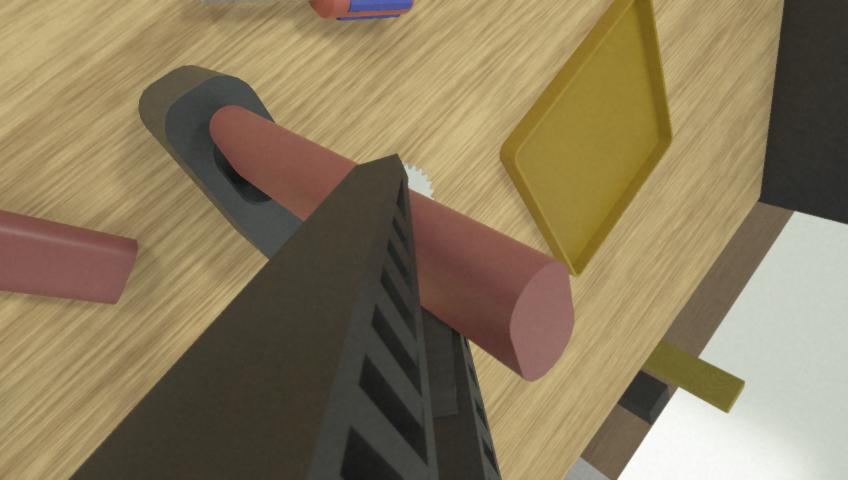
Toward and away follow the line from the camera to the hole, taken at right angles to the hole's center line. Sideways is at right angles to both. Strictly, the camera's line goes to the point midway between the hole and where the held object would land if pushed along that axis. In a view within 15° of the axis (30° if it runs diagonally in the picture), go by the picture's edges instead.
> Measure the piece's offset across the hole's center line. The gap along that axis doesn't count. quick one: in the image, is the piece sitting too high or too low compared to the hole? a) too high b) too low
a

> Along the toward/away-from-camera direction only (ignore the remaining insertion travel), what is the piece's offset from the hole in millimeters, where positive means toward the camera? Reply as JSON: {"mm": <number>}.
{"mm": 11}

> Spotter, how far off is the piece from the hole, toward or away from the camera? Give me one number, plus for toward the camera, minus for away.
+11 mm

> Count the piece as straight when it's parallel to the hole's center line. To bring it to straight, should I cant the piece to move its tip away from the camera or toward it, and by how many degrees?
Tip away from the camera, 3°

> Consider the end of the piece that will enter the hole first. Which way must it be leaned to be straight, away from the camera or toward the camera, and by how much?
Away from the camera, 3°

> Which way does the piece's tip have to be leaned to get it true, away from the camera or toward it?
Away
